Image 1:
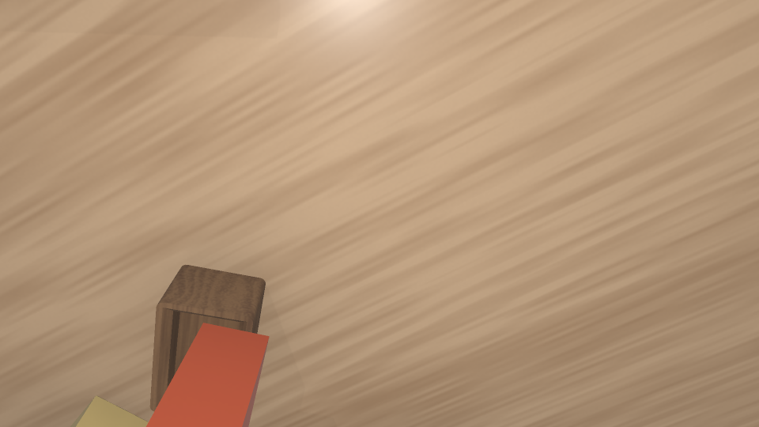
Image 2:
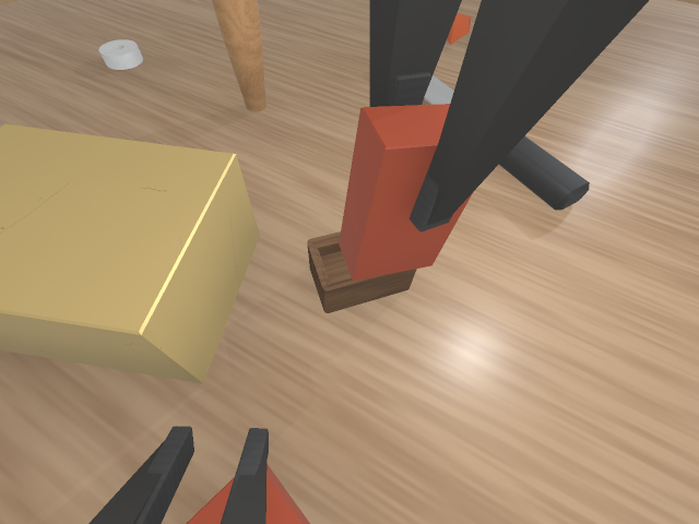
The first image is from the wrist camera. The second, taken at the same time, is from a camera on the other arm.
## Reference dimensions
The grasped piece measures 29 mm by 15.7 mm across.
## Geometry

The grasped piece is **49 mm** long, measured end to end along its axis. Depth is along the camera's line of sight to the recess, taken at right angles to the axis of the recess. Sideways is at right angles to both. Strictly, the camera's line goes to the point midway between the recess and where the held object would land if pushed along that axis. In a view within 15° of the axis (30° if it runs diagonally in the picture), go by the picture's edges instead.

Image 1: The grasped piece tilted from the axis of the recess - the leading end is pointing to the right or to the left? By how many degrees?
right, 2 degrees

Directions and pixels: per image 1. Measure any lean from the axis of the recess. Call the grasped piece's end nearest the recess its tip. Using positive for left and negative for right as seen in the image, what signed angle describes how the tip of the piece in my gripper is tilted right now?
-2°

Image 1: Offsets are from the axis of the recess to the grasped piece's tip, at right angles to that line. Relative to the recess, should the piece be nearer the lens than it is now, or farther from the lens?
Farther

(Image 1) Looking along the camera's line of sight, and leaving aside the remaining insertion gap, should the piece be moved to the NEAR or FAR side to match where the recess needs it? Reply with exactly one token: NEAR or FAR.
FAR

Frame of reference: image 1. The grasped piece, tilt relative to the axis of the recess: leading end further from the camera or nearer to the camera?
further

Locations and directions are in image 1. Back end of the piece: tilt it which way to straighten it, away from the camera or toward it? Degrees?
Away from the camera, 5°

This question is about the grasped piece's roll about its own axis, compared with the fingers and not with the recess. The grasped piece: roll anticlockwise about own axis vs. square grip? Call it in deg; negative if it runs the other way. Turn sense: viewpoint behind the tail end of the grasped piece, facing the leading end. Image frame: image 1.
-11

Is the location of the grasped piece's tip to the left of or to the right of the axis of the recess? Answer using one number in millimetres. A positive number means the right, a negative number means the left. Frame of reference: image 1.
+7

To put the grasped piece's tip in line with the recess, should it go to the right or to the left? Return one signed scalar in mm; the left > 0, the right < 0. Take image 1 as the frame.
+7
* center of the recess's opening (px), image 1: [199, 366]
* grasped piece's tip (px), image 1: [226, 378]
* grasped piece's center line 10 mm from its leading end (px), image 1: [215, 406]
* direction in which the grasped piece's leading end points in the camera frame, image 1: [-0.04, -0.33, 0.94]
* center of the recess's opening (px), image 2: [362, 252]
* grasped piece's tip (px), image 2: [385, 255]
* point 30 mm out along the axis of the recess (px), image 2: [369, 193]
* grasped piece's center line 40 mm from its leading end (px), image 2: [419, 157]
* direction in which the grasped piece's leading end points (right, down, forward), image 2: [-0.13, 0.59, 0.80]
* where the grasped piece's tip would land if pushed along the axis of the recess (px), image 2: [382, 266]
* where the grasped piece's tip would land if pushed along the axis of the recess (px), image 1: [233, 358]

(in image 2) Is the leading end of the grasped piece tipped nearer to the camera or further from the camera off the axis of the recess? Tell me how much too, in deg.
nearer, 4 degrees

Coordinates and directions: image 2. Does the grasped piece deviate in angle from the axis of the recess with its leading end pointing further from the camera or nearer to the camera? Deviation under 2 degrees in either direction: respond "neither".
nearer

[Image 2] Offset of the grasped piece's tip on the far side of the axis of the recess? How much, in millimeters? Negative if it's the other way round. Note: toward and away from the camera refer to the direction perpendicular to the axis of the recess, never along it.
-5
